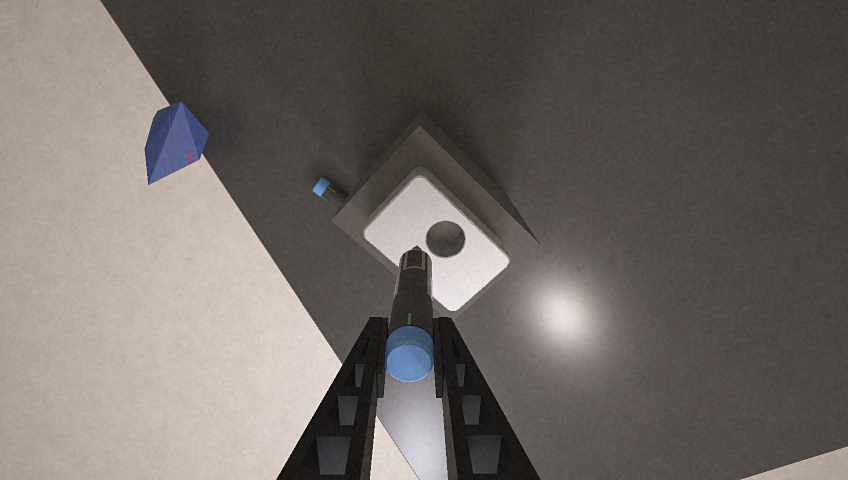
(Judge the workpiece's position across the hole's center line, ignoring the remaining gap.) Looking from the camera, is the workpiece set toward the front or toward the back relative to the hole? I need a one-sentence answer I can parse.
It is set toward the front.

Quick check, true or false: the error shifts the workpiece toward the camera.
True

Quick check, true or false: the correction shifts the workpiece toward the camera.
False

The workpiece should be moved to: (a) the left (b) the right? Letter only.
b

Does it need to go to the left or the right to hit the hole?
right
